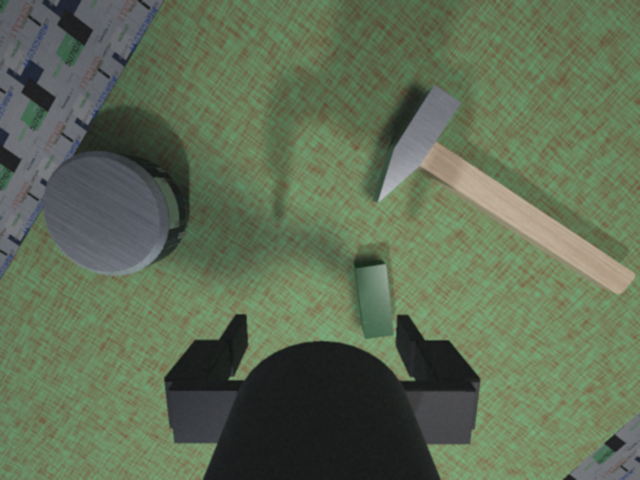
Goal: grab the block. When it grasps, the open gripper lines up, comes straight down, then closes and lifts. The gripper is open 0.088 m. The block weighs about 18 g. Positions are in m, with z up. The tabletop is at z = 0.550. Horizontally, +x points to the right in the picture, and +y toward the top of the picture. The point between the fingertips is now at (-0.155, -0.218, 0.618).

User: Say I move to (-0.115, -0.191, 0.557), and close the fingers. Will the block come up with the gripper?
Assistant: Yes.

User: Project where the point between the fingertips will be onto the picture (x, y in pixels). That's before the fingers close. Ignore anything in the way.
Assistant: (372, 260)

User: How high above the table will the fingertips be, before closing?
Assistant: 0.007 m
